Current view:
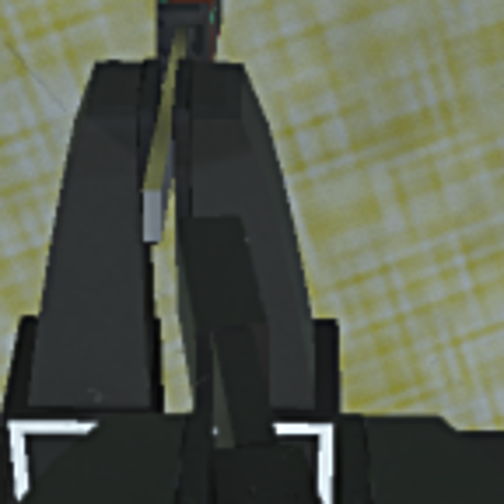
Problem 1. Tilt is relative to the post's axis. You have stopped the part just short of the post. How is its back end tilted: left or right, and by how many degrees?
Right, 8°

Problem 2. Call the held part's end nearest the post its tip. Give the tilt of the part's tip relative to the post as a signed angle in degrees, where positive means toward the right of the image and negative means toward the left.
-8°

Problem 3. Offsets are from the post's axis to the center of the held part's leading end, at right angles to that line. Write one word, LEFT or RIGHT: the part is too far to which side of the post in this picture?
RIGHT

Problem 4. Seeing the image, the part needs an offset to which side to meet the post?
The left

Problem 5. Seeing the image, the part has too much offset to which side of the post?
The right

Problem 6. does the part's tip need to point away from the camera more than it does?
yes
